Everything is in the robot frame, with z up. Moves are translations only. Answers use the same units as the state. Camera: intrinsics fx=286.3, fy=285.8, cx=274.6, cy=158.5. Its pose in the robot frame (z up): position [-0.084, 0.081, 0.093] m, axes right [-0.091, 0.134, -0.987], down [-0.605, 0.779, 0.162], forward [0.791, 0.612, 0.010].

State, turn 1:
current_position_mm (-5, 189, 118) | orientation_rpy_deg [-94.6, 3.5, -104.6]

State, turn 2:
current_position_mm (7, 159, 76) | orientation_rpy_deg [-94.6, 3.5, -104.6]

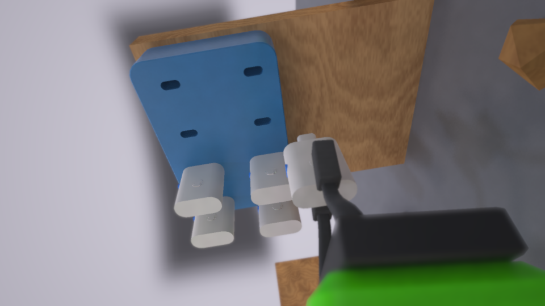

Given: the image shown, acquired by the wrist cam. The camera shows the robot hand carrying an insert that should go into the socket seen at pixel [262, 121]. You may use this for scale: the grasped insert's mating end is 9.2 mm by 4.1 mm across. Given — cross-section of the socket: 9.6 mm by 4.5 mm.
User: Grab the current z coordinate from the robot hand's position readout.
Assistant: 76
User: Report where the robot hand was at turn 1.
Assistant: (-5, 189, 118)
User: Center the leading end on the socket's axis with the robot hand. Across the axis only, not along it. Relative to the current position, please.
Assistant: (0, -1, 20)
